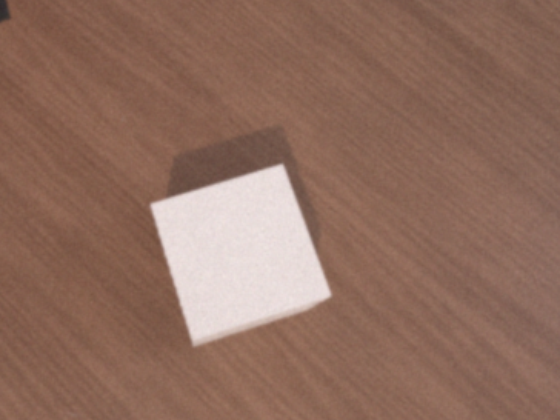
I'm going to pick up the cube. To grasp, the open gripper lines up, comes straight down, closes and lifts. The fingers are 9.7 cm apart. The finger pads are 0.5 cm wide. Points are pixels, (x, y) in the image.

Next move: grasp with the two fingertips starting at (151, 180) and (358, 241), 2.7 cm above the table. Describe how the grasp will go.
It slips out as the fingers close.
